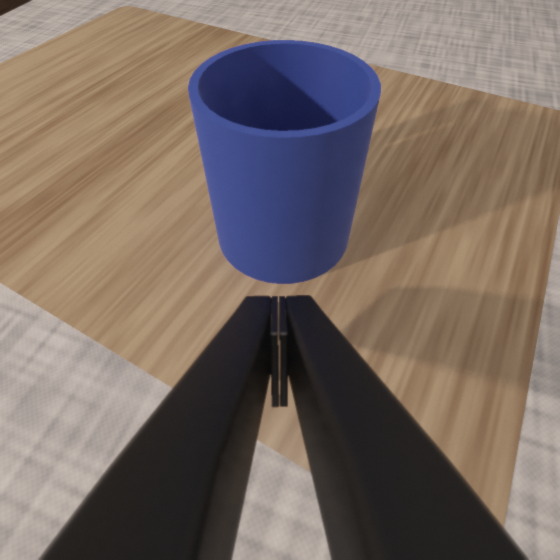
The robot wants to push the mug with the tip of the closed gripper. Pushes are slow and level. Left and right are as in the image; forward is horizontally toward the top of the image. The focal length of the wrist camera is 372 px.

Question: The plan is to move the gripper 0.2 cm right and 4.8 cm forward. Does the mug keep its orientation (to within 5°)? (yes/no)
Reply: yes

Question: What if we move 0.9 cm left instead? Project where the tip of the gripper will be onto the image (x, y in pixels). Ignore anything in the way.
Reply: (252, 324)

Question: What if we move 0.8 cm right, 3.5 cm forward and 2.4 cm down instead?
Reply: (295, 282)

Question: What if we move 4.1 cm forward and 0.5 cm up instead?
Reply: (278, 231)

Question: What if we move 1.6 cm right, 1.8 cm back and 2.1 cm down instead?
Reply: (321, 394)
